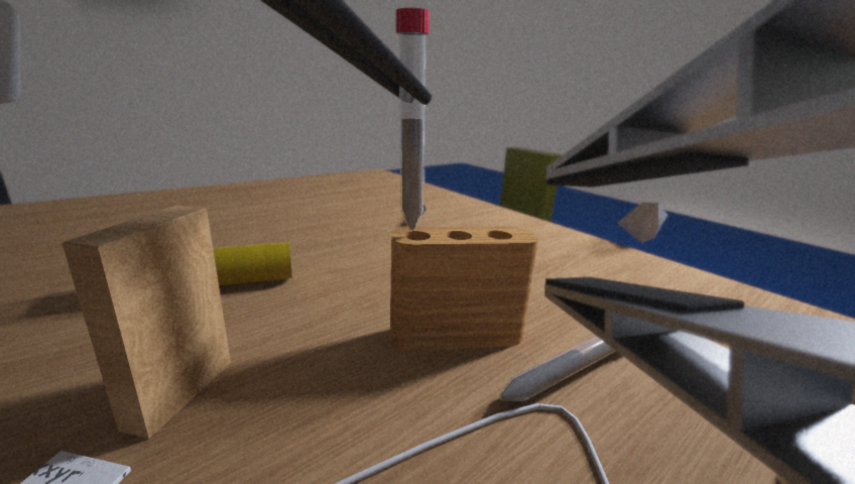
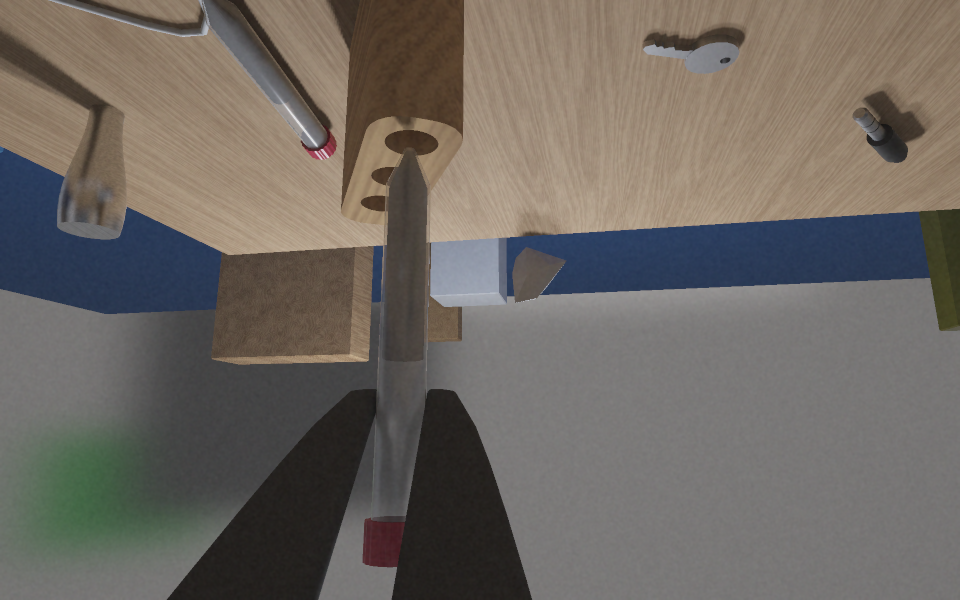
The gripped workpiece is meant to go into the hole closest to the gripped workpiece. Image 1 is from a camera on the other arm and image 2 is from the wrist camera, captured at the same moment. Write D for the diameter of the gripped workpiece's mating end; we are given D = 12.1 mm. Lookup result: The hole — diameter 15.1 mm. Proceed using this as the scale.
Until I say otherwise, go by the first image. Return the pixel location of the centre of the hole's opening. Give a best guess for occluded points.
(417, 235)
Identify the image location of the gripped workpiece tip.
(412, 229)
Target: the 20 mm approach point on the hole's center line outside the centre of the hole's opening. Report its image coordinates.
(418, 200)
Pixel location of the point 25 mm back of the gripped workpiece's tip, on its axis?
(412, 185)
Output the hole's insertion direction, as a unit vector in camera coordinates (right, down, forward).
[-0.05, 0.93, 0.36]
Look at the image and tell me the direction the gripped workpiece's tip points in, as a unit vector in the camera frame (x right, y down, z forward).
[-0.02, 0.93, 0.37]
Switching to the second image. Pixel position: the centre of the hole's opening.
(411, 143)
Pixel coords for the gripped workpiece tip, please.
(409, 150)
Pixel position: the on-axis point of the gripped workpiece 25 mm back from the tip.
(406, 235)
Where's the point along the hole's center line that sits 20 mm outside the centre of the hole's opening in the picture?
(409, 209)
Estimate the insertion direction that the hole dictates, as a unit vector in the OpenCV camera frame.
[0.00, -0.98, 0.22]
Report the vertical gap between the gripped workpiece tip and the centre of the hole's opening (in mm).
3.8
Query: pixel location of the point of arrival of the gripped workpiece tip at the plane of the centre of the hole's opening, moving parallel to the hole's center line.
(410, 137)
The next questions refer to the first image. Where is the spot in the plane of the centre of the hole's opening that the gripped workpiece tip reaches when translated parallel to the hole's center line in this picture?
(411, 236)
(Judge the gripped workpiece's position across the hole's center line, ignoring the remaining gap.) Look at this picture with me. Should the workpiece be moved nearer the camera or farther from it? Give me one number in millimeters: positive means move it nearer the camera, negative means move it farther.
-1.5 mm
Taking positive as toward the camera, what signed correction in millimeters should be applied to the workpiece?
-1.5 mm
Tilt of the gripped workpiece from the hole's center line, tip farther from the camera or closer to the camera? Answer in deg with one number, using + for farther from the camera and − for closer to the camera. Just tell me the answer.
+0.9
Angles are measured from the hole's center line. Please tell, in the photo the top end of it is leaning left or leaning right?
left
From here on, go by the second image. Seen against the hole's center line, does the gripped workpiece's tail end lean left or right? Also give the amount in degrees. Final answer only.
0.2° left
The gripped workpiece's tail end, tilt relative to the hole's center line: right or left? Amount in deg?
0.2° left
